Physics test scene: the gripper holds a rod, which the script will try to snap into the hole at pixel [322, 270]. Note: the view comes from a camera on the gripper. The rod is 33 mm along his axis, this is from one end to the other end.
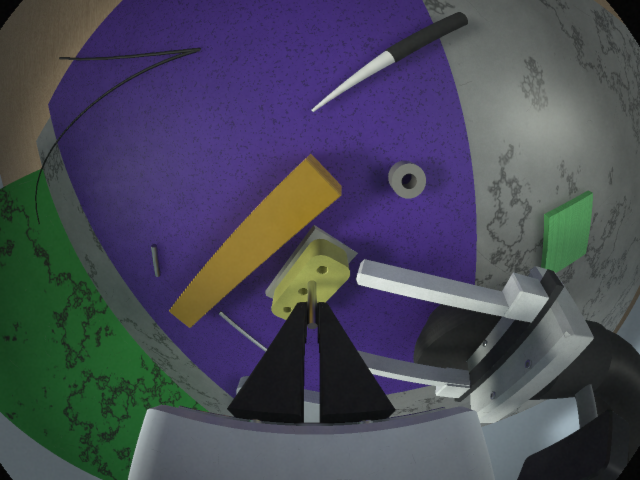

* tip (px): (312, 283)
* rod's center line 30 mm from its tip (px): (312, 321)
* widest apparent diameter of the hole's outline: 10 px
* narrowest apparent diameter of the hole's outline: 8 px
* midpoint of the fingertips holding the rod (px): (312, 304)
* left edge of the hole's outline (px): (317, 270)
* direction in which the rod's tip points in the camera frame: [-0.01, -0.57, 0.82]
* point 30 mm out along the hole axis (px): (323, 307)
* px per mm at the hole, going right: 1.7
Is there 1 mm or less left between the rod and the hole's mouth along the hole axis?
yes
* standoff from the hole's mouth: 0.2 mm
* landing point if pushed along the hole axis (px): (312, 283)
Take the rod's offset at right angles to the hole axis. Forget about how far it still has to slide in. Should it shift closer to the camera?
Yes
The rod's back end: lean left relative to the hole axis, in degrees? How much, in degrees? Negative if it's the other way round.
-1
